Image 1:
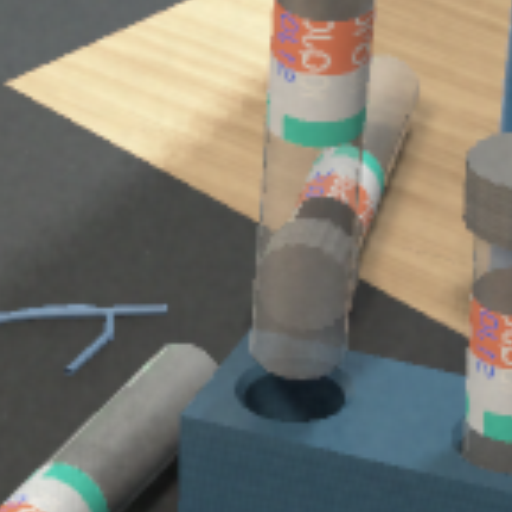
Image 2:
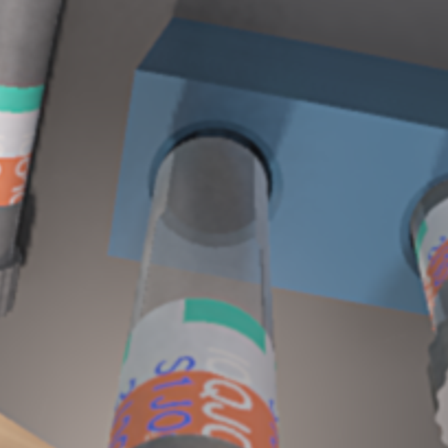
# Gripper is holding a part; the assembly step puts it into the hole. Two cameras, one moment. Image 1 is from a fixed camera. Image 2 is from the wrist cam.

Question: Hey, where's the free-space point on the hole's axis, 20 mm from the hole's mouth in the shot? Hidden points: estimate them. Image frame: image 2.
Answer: (205, 223)

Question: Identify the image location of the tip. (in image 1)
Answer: (297, 353)

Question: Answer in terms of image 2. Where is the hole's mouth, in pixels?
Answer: (215, 185)

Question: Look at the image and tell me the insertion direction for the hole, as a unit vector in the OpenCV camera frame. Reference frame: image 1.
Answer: [-0.06, 0.92, 0.38]

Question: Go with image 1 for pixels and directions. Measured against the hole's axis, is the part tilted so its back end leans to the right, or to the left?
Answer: Right

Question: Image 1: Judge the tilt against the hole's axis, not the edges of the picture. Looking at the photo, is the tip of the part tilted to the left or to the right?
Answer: To the left.

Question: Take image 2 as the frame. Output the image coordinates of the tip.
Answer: (211, 186)

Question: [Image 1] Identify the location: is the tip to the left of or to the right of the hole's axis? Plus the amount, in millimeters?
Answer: 0.4 mm right

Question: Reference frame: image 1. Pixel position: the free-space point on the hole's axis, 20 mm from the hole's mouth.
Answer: (297, 306)

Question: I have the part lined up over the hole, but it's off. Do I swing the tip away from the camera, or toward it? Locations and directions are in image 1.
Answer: Toward the camera.

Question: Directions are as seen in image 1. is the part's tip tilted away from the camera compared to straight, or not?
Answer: yes

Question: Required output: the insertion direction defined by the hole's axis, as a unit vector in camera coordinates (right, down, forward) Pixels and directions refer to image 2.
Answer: [0.05, -0.35, 0.93]

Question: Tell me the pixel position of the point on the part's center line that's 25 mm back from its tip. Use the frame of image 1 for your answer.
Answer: (305, 254)

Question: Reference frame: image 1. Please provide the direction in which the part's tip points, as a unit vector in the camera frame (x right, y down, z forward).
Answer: [-0.10, 0.88, 0.47]

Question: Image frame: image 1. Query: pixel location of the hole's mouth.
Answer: (295, 389)

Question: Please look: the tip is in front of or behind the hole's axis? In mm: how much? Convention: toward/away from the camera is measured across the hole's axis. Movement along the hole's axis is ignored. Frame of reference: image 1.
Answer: 2.2 mm behind

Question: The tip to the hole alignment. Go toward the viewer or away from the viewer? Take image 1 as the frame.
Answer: Toward

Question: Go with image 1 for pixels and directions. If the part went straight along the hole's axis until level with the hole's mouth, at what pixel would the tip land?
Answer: (297, 383)

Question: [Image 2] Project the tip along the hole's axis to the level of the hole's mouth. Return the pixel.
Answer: (214, 173)
